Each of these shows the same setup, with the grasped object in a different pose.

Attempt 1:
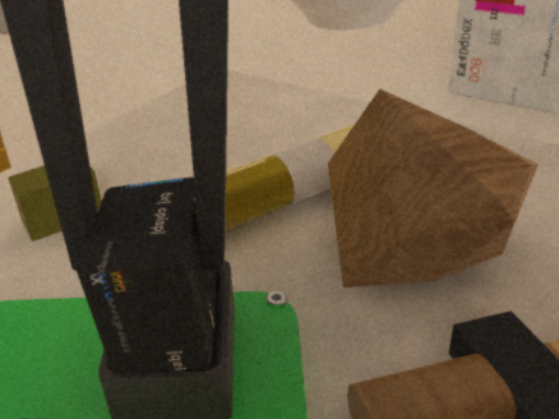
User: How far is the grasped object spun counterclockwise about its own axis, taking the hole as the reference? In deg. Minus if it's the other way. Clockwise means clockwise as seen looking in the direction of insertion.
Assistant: +0.6
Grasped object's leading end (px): (167, 318)
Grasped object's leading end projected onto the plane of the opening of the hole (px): (168, 321)

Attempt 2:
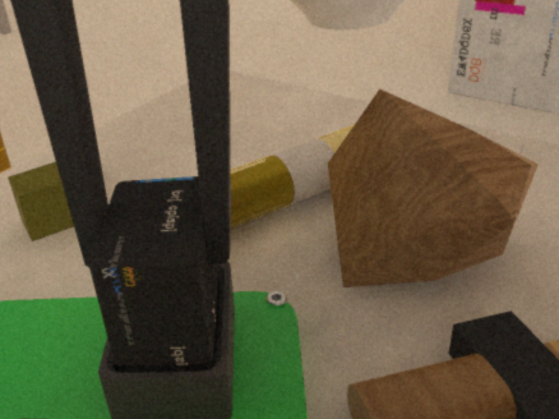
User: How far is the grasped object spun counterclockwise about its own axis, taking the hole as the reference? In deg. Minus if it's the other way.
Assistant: 0.0
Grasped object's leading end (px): (170, 312)
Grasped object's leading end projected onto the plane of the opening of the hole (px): (170, 313)

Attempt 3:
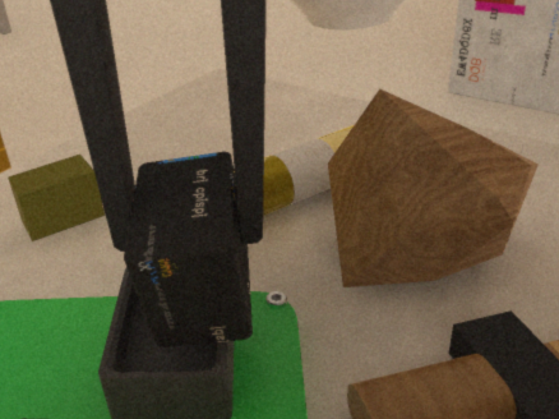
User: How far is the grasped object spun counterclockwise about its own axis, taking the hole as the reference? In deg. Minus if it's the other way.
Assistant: +1.3
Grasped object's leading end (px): (204, 288)
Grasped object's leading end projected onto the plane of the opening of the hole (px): (205, 297)

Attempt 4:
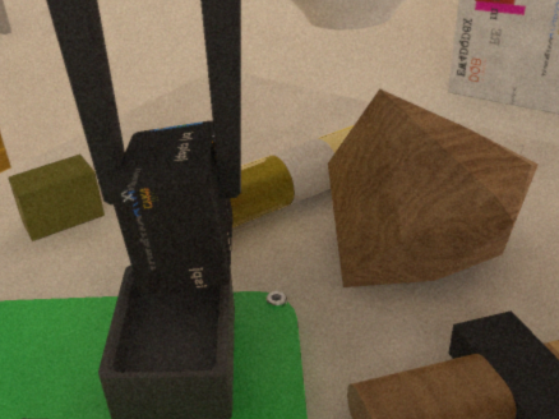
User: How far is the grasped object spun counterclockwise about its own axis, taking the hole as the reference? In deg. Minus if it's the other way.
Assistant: 0.0
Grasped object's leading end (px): (189, 250)
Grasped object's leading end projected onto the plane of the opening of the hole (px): (191, 268)

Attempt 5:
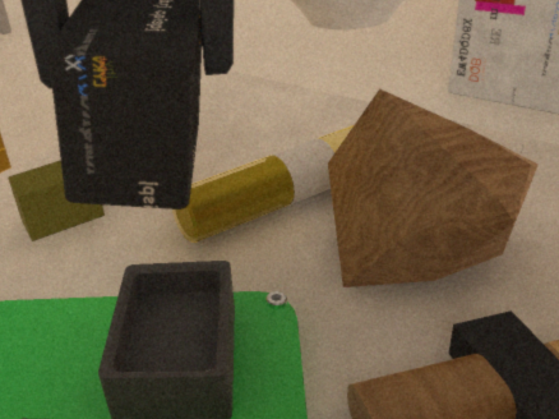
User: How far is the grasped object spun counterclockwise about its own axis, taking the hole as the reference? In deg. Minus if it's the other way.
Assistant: +0.2
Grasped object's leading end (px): (138, 157)
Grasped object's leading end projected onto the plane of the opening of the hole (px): (168, 321)

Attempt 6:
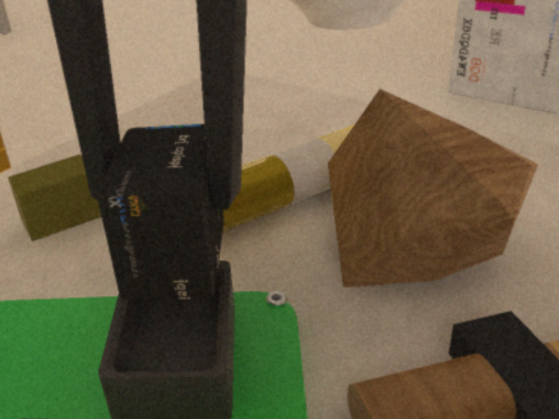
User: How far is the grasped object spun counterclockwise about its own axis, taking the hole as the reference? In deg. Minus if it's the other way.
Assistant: -2.4
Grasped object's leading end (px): (175, 255)
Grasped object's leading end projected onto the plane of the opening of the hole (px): (179, 281)

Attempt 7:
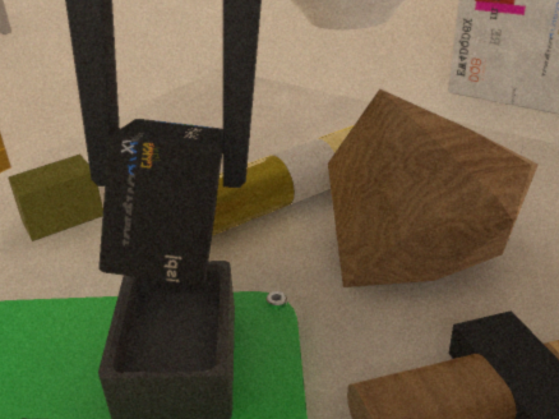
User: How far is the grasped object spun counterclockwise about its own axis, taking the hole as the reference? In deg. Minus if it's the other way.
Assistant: 0.0
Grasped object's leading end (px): (160, 253)
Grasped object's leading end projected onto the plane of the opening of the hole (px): (170, 307)

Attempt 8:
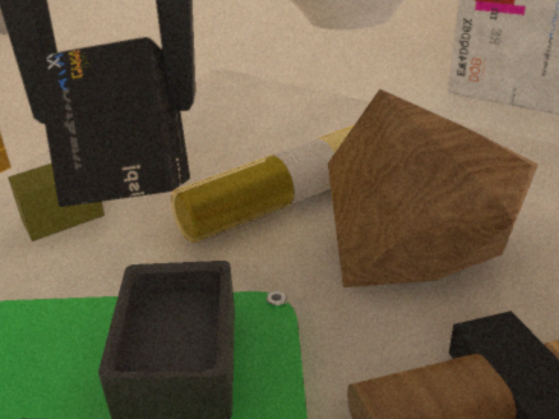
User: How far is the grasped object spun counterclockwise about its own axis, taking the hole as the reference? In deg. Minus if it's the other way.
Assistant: +2.1
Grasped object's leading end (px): (131, 191)
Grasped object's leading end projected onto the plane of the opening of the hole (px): (155, 313)
